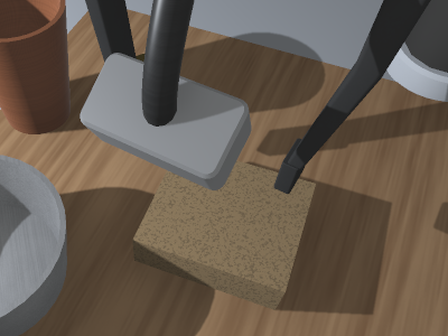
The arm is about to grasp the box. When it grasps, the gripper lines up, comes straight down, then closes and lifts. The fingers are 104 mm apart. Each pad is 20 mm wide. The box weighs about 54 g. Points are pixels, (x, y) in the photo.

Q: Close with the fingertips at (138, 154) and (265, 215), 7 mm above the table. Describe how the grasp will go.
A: A finger hits the box on the way in.
